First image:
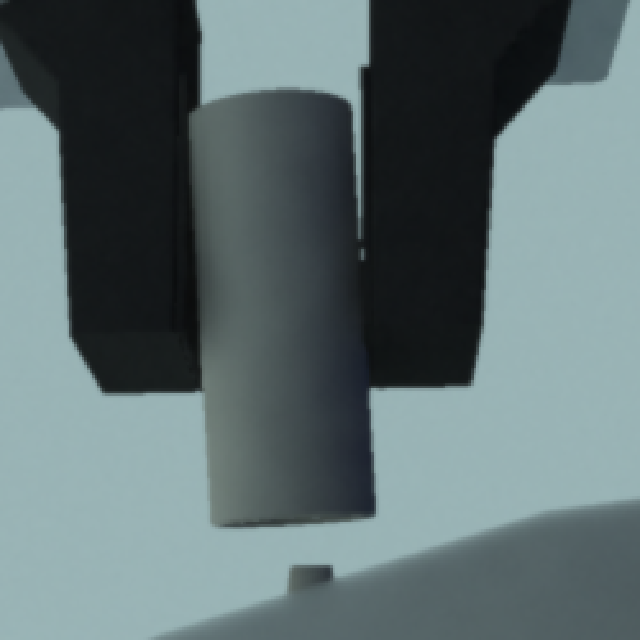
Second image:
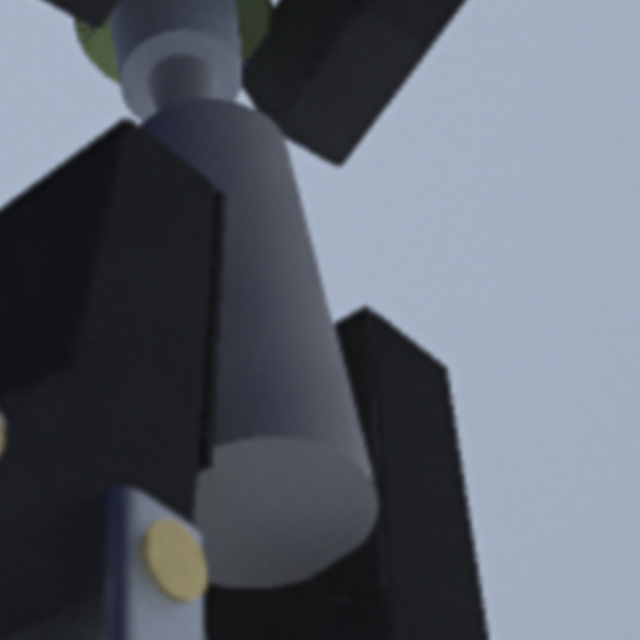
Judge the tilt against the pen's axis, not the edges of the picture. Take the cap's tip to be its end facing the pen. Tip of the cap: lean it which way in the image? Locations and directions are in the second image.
Right
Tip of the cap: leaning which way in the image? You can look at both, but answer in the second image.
Left
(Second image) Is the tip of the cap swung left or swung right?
It's swung left.
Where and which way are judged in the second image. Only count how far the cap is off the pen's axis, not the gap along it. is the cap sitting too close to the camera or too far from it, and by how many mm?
too far from the camera, 1.2 mm
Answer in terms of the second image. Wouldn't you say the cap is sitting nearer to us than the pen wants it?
No
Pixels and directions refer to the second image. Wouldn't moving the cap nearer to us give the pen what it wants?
Yes
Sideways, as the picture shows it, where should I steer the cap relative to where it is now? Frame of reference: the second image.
Further left
